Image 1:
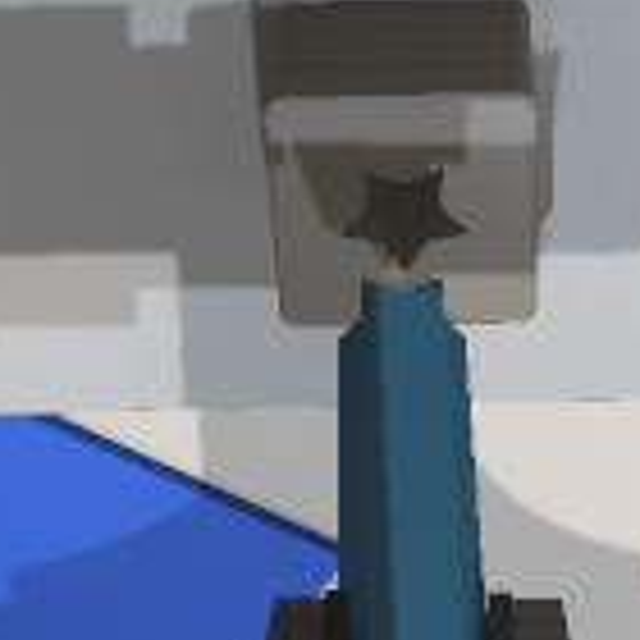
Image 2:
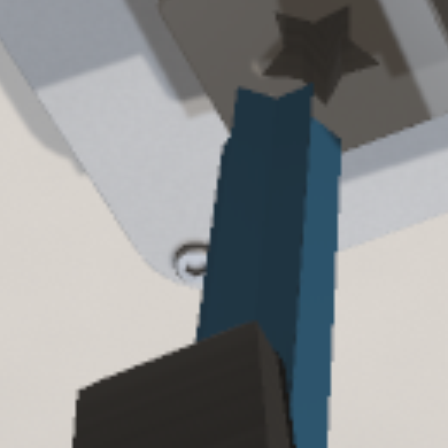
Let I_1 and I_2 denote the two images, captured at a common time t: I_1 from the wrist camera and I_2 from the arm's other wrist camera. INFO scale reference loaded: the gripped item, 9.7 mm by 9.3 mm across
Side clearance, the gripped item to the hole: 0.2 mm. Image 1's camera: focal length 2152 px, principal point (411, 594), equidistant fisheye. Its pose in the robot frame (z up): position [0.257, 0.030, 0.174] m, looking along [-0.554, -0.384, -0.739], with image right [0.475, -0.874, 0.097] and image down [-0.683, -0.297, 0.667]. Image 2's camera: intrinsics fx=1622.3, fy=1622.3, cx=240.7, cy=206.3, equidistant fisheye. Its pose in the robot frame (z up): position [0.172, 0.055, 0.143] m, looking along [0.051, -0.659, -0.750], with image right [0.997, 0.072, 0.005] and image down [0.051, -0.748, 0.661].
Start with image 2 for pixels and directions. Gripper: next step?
Tilt the gripped item's rear end 3.3° toward the camera, pivoting on its tip. Twist it 2.1° counterclockwise, as seen from its rear end. Shift the gripped item 3 mm right and 1 mm toward the camera. Then slide it straight in.
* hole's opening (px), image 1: (403, 216)
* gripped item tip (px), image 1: (401, 321)
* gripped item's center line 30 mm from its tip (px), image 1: (412, 605)
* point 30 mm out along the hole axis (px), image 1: (396, 455)
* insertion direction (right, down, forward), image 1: [0.01, -0.67, 0.74]
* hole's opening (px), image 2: (318, 53)
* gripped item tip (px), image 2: (280, 126)
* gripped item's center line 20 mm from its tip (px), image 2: (264, 293)
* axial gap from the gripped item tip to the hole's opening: 10 mm
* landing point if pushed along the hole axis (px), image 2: (282, 65)
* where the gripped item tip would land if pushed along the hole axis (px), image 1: (403, 251)
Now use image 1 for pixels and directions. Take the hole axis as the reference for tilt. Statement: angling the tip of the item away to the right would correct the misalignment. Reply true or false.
true
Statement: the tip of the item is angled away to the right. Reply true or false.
false
